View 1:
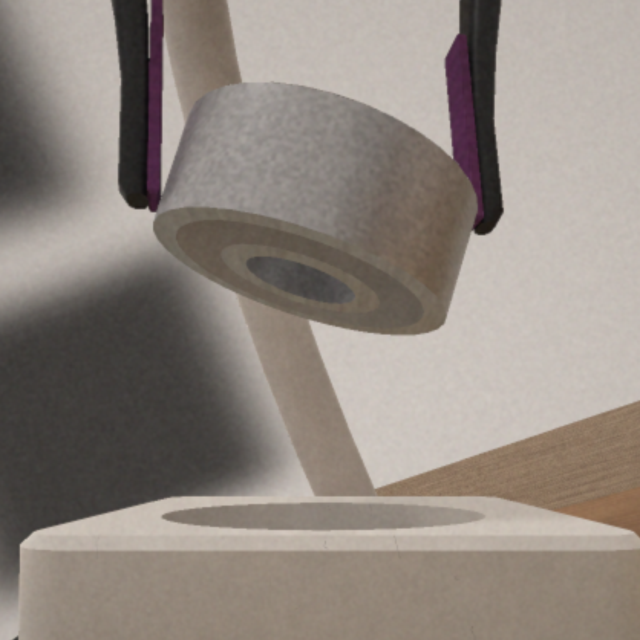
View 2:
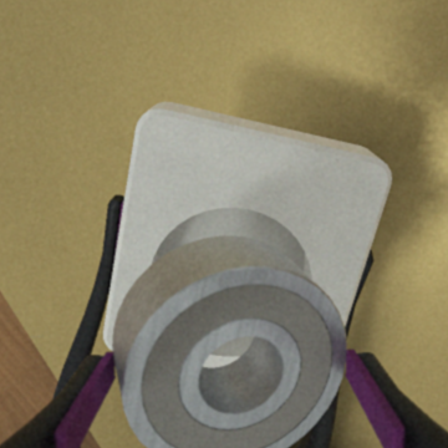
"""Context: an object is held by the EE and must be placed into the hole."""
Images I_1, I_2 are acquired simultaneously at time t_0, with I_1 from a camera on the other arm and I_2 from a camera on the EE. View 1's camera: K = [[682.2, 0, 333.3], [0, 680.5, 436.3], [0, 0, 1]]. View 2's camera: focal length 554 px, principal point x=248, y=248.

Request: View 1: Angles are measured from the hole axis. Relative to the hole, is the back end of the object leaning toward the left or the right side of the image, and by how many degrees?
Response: Toward the right side, 16.6 degrees

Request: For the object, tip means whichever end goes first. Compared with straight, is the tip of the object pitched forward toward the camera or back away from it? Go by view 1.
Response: The tip is pitched forward toward the camera.

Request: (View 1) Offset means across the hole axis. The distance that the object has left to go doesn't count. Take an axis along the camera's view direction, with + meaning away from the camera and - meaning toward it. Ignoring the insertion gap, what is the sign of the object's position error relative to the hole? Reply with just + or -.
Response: +

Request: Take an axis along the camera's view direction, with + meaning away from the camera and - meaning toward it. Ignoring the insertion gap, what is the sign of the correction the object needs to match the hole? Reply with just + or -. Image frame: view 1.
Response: -

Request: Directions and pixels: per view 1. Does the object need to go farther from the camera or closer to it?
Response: Closer to the camera, by 4 mm.

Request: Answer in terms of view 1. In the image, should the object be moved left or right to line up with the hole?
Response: Right

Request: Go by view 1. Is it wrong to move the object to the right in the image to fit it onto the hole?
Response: No

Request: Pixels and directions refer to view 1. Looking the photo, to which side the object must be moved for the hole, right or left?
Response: Right
